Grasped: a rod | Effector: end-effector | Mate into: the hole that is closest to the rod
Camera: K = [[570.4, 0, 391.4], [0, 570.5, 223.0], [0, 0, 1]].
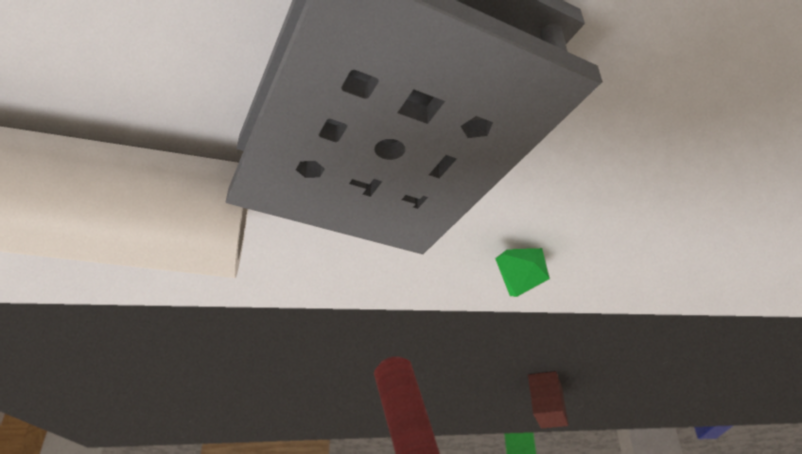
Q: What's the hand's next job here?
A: Tilt the rod's back end 15° to the left and 11° further from the camera, pivoting on its tip. Then slide it straight in.
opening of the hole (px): (389, 149)
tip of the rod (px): (391, 363)
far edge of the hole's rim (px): (389, 159)
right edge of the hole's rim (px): (405, 149)
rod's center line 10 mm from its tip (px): (405, 411)
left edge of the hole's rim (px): (374, 149)
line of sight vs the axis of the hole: 48°
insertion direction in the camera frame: [0.00, -0.83, 0.56]
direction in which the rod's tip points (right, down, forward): [-0.25, -0.69, 0.68]
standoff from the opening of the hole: 54.1 mm
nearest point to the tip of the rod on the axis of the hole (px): (389, 363)
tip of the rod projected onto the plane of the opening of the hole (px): (391, 150)
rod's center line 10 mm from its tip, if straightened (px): (391, 416)
